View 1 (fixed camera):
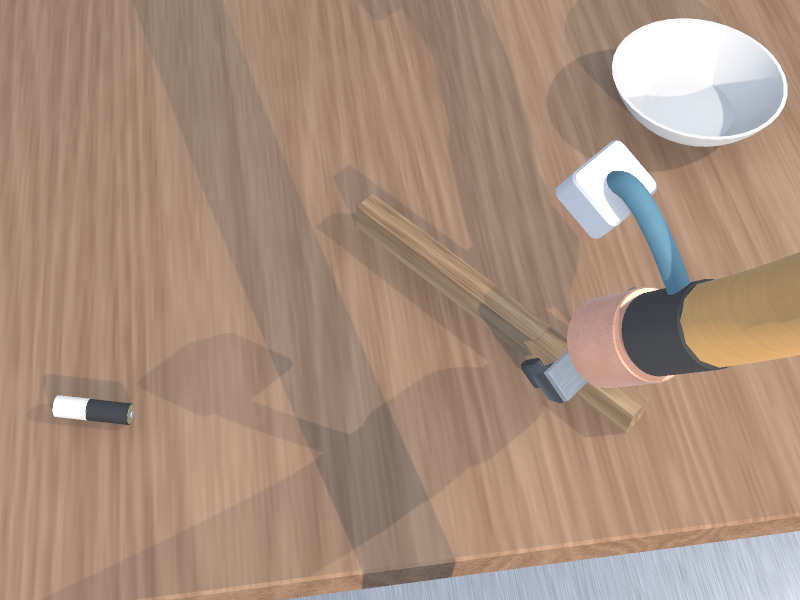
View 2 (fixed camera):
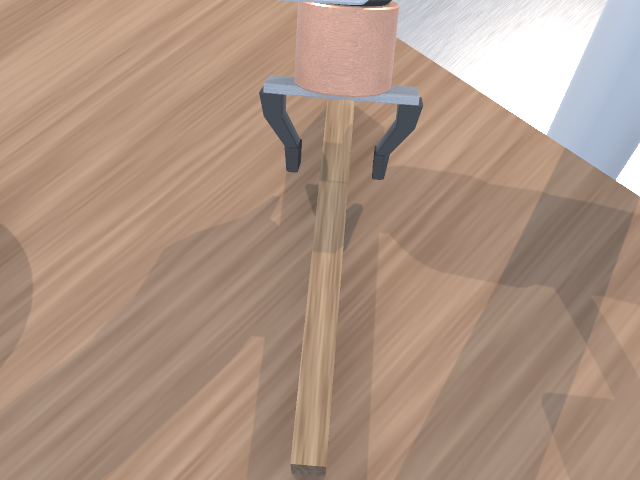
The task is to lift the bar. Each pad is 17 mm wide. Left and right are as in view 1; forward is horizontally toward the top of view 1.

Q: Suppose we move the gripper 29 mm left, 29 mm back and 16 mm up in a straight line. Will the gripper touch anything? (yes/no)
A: yes
